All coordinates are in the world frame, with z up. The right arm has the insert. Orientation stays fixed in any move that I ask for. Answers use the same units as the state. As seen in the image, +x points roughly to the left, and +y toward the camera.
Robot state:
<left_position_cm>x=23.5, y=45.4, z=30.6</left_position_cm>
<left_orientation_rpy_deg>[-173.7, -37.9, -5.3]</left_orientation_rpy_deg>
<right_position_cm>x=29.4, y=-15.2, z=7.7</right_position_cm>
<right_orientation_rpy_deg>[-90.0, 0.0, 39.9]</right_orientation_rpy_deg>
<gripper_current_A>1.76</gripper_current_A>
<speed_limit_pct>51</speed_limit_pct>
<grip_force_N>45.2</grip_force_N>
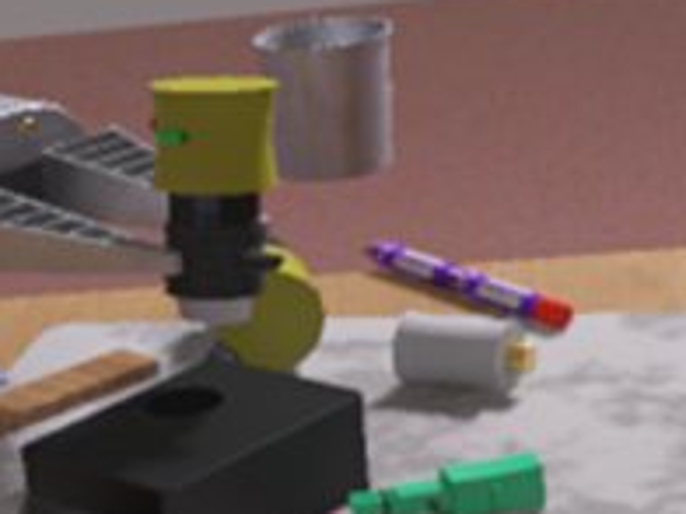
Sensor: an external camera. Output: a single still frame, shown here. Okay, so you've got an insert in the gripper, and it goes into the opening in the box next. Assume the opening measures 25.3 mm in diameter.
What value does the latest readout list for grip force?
45.2 N
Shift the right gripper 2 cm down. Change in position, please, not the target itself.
x=0.0, y=0.0, z=-2.0
